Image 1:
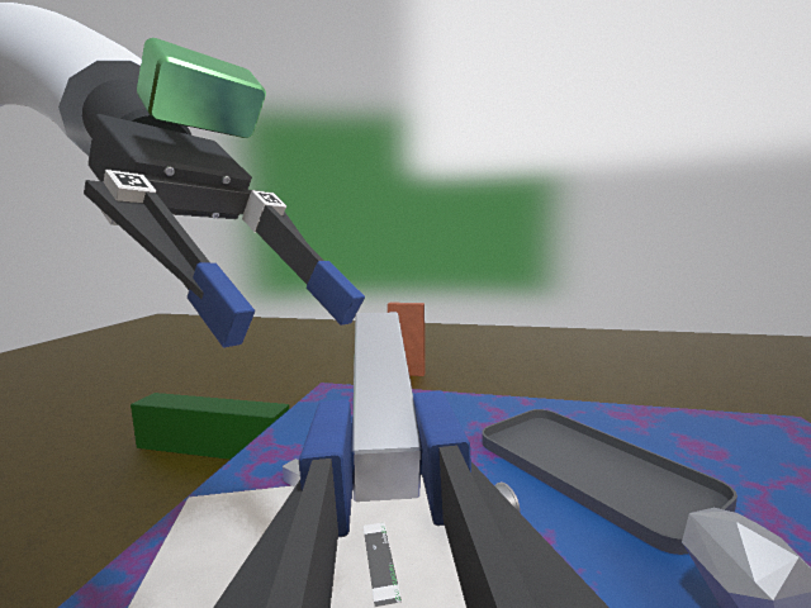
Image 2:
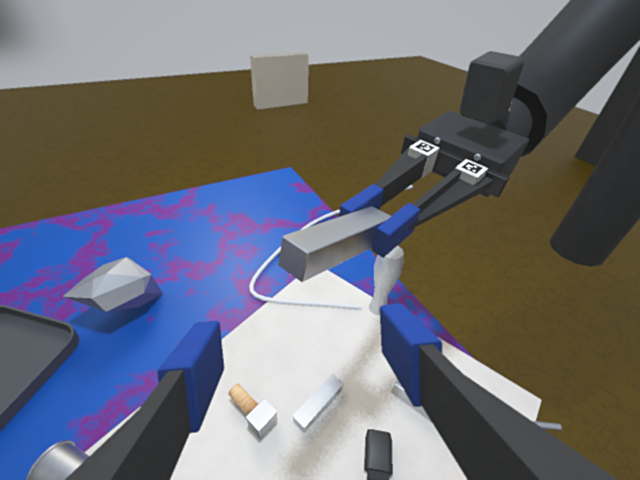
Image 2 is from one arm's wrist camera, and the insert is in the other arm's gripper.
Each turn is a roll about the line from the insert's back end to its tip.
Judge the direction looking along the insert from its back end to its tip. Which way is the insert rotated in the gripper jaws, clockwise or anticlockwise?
Clockwise
